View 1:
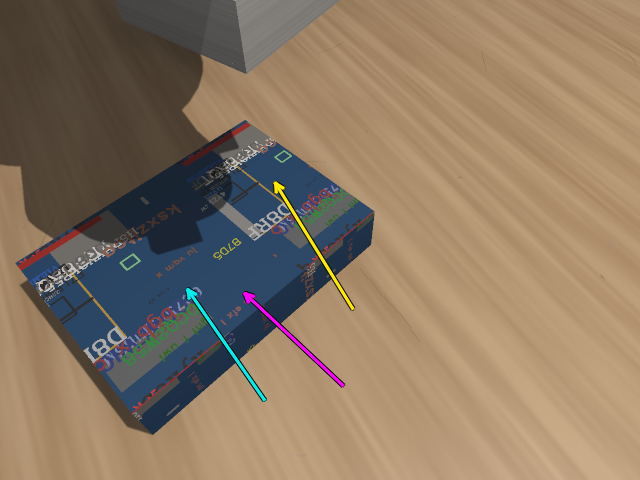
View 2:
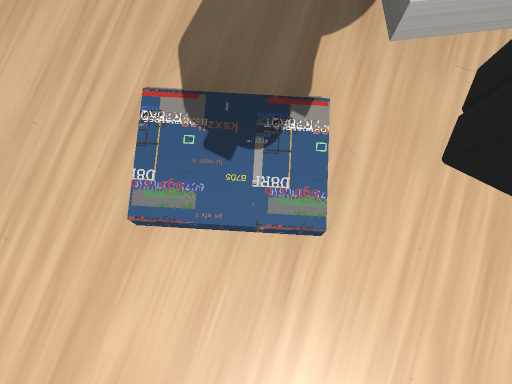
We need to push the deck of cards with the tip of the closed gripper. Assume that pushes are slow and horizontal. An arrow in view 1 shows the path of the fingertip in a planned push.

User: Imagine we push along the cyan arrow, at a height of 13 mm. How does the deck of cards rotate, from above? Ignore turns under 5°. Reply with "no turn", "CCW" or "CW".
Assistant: CW
